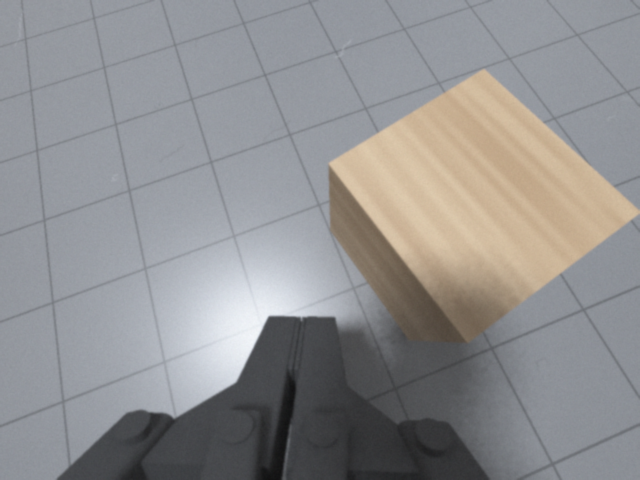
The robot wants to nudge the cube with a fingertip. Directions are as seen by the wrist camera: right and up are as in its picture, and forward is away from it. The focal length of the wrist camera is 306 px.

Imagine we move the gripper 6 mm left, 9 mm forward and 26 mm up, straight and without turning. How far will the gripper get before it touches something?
All the way

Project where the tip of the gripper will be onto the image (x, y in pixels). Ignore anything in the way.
[281, 232]

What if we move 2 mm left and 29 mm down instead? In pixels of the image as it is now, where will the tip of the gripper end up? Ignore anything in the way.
[296, 457]

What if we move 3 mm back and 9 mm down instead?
[301, 384]

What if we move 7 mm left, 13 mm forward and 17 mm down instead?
[281, 383]

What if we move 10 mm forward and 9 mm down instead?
[304, 358]

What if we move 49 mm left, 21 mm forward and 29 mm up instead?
[149, 225]
